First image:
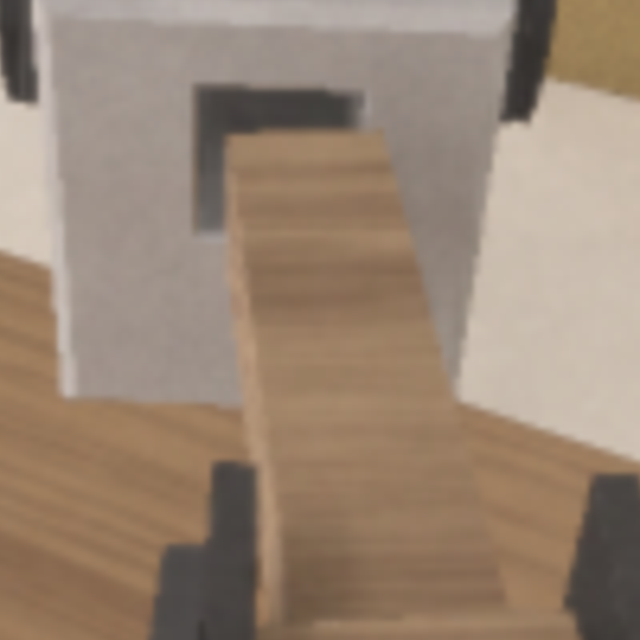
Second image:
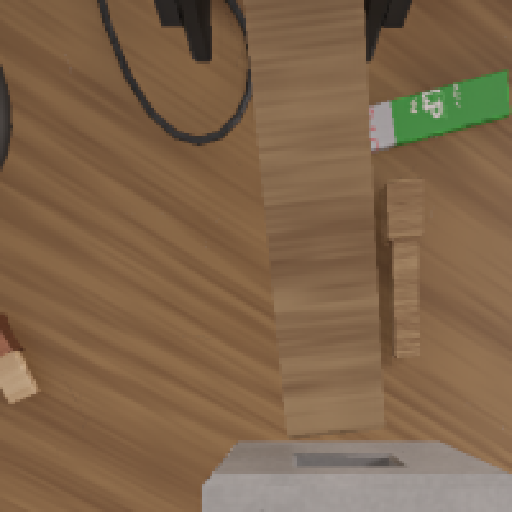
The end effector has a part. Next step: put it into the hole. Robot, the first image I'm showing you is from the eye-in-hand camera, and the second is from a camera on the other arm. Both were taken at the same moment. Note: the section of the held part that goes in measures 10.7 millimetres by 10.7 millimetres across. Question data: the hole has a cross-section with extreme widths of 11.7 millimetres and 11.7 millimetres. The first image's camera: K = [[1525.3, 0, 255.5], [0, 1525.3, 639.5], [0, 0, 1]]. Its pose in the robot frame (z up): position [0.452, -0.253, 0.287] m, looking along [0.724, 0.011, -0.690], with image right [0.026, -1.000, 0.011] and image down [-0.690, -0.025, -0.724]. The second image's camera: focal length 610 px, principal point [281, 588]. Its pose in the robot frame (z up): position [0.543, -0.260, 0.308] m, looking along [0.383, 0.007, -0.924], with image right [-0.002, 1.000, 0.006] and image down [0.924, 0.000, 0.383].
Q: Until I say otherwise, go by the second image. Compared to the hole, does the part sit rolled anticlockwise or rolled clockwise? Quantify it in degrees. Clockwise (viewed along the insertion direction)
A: Anticlockwise, 1°

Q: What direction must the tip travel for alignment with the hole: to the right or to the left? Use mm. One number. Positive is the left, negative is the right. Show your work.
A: Tip at [332, 430], hole at [346, 459]
Gap along the axis ≈ 3.3 mm
Pushed straight in, it lands at [331, 459]
Its miss has a component of 15.0 px to the left
Scale that way ≈ 8.41 px/mm
Offset = 15.0 / 8.41 = 1.8 mm
=> -1.8

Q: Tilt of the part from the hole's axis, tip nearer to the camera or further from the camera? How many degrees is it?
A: 0°
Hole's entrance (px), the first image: [277, 168]
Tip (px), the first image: [301, 198]
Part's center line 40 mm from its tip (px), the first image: [376, 601]
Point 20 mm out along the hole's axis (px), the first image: [272, 330]
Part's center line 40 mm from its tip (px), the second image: [299, 9]
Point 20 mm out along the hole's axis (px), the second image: [353, 272]
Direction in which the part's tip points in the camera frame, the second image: [0.10, 0.94, 0.32]
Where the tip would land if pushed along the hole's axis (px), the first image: [301, 174]
